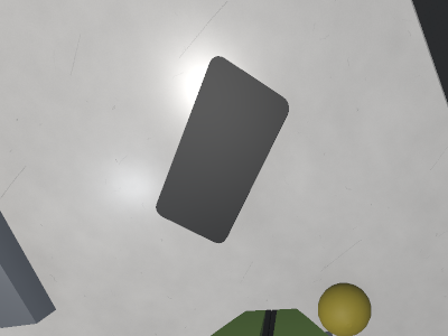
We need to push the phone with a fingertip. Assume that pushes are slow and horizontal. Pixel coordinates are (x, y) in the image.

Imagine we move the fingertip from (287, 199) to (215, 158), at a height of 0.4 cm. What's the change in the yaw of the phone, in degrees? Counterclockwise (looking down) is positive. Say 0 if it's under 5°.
0
